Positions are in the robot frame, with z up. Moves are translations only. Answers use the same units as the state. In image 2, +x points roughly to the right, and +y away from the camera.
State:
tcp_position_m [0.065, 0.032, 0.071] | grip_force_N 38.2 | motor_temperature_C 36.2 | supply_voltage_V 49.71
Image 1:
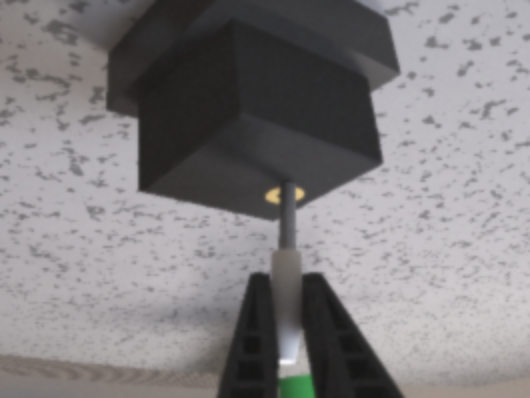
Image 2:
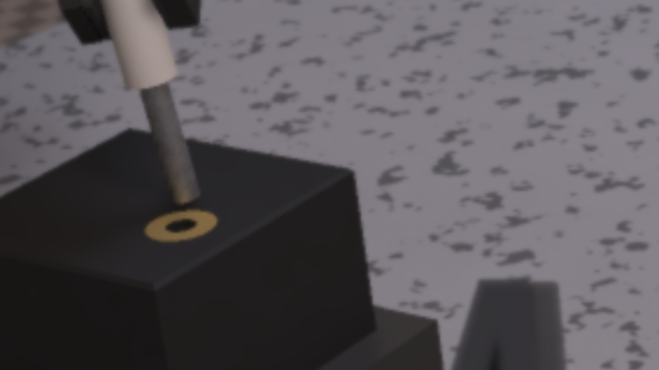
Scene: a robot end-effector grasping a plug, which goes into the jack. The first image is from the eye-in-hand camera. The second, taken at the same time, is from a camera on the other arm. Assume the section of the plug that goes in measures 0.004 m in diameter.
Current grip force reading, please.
38.2 N

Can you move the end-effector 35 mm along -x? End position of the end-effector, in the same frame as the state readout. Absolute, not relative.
[0.030, 0.032, 0.071]
